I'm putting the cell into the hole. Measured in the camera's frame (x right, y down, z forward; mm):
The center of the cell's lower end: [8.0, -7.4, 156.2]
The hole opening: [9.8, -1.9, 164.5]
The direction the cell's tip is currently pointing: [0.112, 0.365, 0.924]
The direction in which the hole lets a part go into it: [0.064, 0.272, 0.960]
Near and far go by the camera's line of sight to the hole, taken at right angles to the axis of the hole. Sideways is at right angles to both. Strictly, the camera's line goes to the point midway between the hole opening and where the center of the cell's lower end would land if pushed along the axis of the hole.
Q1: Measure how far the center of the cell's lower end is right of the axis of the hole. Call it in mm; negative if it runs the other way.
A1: -1.2

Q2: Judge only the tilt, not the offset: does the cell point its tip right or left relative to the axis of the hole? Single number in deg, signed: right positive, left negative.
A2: 3

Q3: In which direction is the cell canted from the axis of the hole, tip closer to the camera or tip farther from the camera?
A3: closer

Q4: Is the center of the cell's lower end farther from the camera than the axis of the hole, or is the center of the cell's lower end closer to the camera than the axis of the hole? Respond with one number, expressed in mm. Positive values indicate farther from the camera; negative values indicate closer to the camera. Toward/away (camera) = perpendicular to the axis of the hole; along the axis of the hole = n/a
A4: 3.0
